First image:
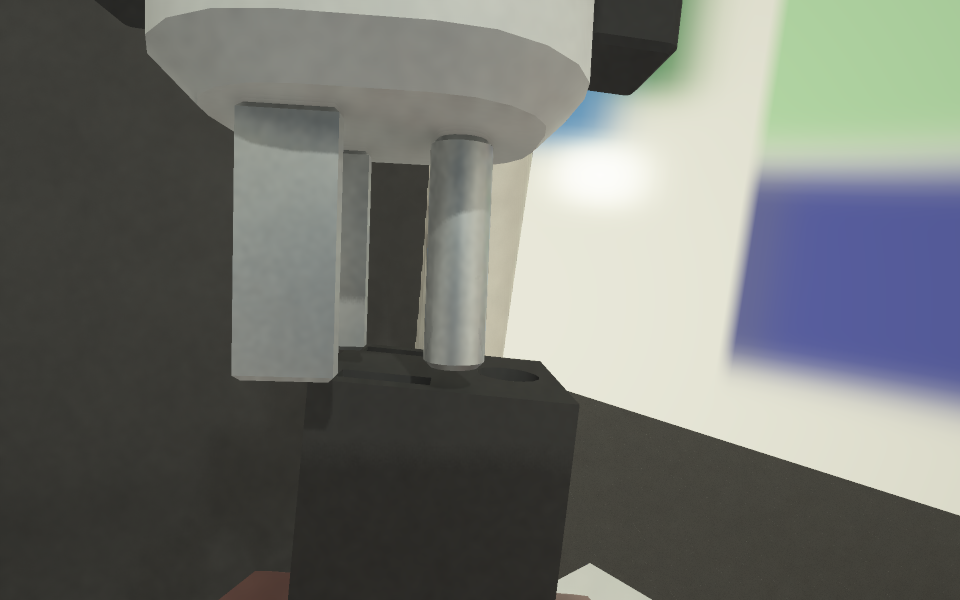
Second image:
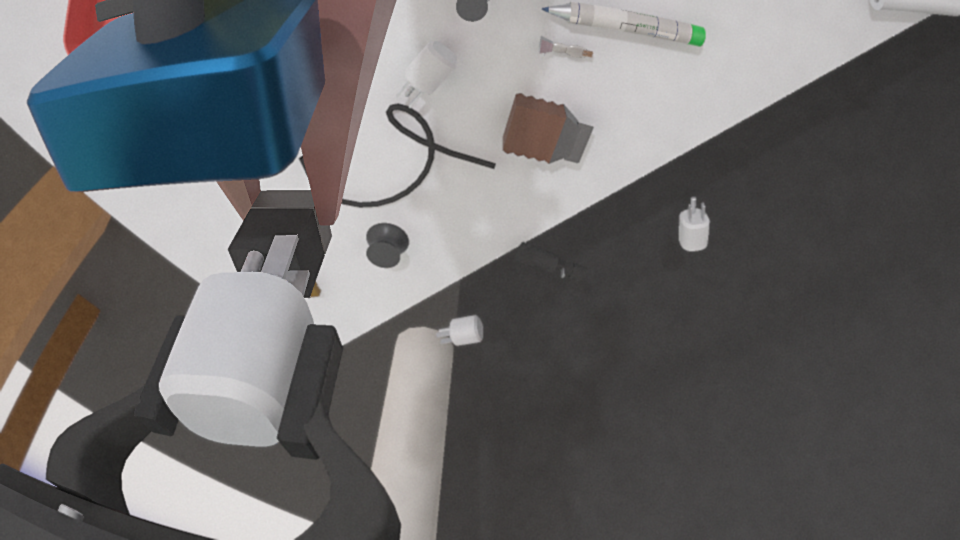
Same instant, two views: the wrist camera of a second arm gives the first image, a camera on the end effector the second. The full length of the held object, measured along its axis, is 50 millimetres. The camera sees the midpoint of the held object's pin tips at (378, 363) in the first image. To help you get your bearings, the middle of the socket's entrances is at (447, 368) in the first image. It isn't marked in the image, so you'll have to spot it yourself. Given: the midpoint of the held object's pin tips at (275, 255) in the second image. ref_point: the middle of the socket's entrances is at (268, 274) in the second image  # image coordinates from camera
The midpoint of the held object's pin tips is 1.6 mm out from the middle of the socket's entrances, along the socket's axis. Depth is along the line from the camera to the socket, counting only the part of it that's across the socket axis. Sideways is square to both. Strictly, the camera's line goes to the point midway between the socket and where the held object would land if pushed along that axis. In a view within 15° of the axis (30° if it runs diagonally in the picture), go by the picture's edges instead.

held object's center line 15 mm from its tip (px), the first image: (384, 168)
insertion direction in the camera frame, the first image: [-0.11, 0.99, 0.06]
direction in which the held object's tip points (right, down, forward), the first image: [-0.04, 1.00, 0.07]
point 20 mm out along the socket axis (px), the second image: (245, 328)
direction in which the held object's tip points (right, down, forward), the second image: [-0.04, -0.70, 0.71]
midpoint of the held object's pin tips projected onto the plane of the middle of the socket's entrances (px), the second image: (277, 251)
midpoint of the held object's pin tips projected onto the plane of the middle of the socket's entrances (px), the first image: (376, 384)
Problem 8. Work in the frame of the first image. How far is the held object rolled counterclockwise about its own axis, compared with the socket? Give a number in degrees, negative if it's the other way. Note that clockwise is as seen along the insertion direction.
1.0
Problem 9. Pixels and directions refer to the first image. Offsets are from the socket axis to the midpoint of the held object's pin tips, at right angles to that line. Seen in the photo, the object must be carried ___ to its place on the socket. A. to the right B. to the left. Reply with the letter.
A
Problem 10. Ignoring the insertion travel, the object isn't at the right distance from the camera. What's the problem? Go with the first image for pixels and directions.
It's too close to the camera.
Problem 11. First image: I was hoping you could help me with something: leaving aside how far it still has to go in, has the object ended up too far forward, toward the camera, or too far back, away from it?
forward
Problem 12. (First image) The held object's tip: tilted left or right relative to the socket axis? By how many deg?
3.9° right
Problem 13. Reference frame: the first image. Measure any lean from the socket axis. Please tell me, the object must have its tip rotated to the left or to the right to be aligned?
To the left.
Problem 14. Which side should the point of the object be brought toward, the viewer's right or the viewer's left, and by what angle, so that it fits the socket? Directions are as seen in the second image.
The viewer's right, 3.2°
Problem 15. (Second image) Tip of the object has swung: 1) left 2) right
1
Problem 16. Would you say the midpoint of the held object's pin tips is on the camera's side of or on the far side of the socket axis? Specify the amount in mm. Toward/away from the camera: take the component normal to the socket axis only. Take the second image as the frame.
11 mm to the camera's side
